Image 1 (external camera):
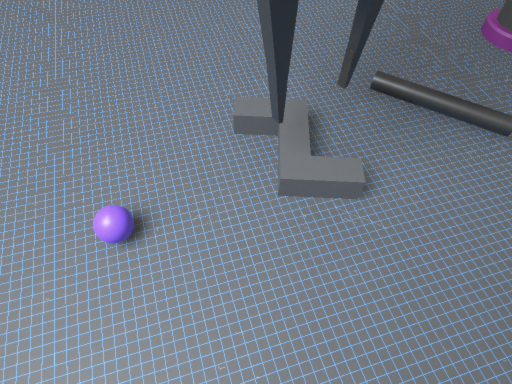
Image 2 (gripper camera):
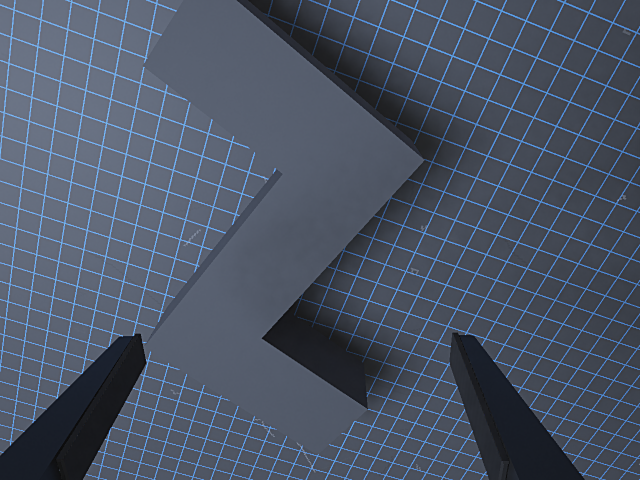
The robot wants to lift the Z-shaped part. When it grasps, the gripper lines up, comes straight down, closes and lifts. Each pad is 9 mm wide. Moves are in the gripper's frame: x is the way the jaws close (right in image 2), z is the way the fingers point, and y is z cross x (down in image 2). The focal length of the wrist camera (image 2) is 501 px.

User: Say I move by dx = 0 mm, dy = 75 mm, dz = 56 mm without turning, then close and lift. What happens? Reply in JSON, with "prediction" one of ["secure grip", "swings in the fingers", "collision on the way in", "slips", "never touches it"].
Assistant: {"prediction": "slips"}
